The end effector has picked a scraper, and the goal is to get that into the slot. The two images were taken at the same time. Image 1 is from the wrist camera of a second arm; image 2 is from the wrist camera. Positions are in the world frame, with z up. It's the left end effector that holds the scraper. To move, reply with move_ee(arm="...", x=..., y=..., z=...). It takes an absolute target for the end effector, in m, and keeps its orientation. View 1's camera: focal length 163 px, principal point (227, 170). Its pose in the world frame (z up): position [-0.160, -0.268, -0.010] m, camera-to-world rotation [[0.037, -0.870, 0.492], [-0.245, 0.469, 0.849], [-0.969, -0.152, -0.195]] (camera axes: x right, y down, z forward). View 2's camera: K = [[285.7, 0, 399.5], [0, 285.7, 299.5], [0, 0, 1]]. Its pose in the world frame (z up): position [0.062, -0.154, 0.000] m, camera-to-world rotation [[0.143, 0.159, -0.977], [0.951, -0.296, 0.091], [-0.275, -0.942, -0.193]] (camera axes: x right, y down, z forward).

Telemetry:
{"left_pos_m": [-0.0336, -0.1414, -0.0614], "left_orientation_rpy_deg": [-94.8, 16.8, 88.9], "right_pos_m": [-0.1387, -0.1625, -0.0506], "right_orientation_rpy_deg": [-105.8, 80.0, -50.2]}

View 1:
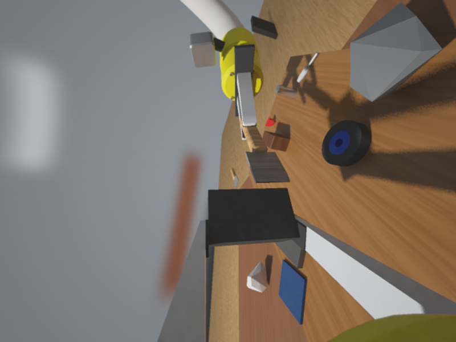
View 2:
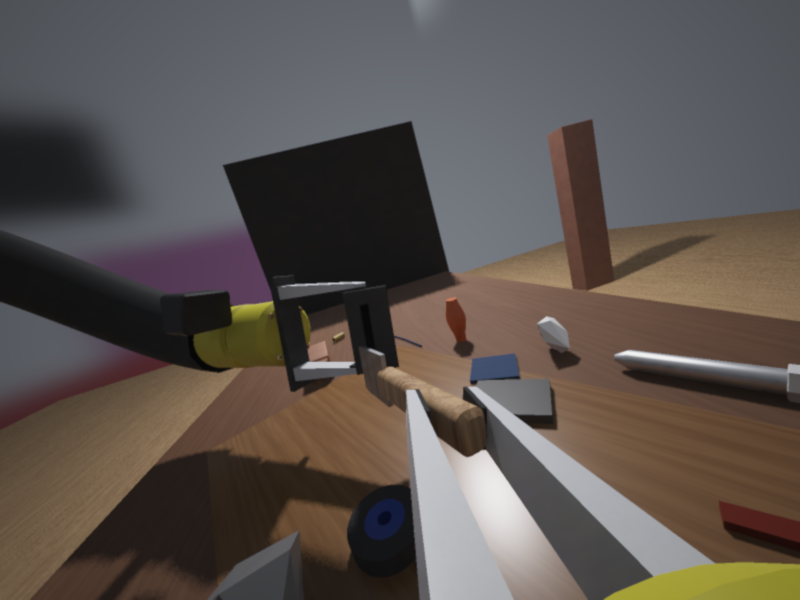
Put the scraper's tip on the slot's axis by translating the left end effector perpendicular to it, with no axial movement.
move_ee(arm="left", x=-0.0360, y=-0.1319, z=-0.0404)
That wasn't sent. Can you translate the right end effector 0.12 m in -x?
move_ee(arm="right", x=-0.2587, y=-0.1625, z=-0.0506)
